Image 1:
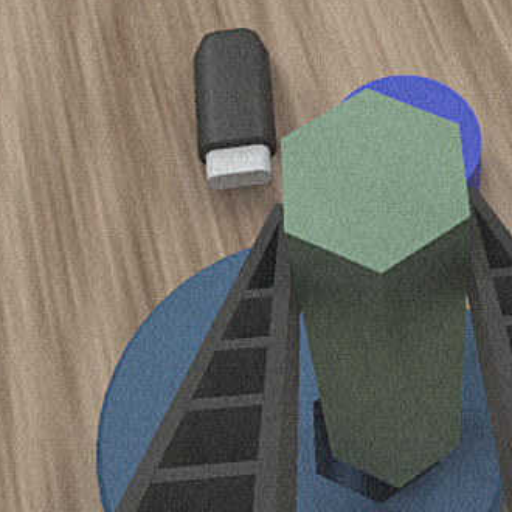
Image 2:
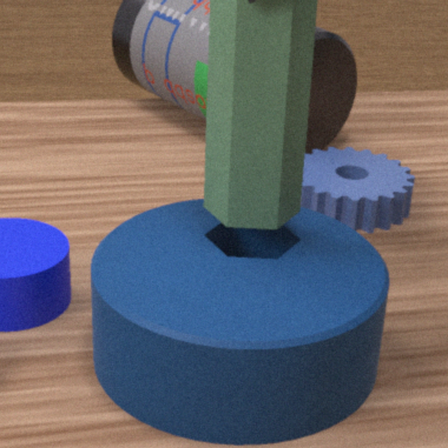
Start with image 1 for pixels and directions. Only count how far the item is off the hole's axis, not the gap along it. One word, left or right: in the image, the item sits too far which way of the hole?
right
